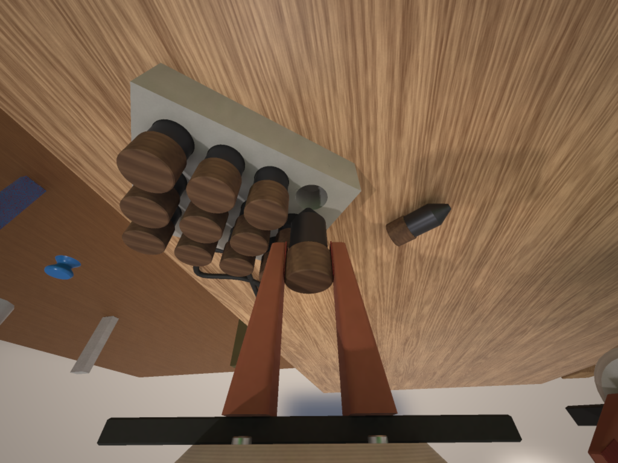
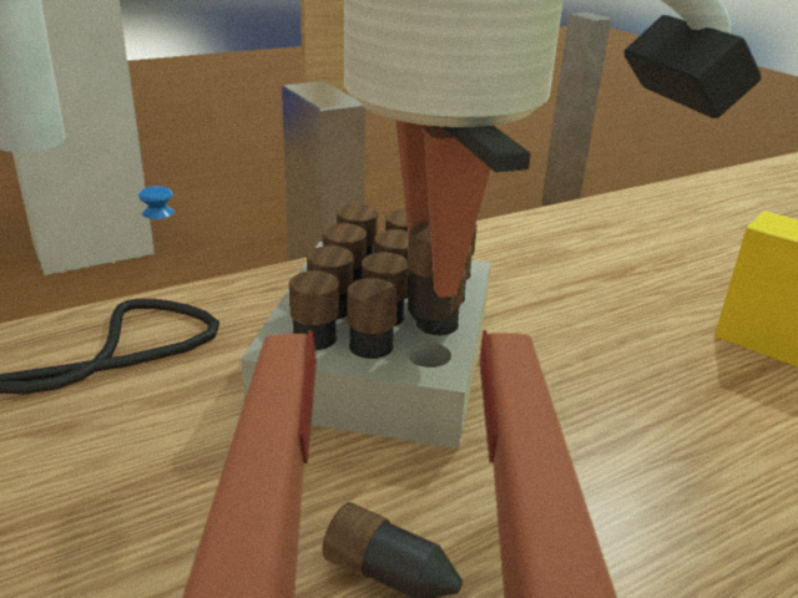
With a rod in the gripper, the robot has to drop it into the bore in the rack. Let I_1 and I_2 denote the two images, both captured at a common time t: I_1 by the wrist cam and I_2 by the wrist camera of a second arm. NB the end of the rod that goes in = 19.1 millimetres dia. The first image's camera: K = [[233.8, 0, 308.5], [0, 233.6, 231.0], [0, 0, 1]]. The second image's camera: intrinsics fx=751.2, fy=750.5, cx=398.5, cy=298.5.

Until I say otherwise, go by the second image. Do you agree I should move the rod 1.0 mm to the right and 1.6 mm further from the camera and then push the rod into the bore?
No. That move goes the wrong way. Move the rod 1.0 mm to the right and 1.6 mm nearer to the camera. Then guide it straight in.
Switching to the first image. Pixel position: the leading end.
x=308, y=210
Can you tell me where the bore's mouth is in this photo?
x=311, y=197
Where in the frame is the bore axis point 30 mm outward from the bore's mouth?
x=312, y=235
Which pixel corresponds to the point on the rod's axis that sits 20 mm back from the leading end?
x=308, y=236
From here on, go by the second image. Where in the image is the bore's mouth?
x=428, y=354
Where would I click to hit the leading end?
x=428, y=331
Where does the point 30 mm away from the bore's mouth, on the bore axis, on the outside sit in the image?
x=433, y=294
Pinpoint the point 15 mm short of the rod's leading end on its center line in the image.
x=430, y=301
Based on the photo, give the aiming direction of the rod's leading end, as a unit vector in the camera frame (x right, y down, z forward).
[-0.04, 0.86, 0.50]
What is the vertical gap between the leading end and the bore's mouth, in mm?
10.9
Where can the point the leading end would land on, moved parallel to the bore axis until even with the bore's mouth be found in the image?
x=426, y=352
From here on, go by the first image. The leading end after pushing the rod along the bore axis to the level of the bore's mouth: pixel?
x=308, y=198
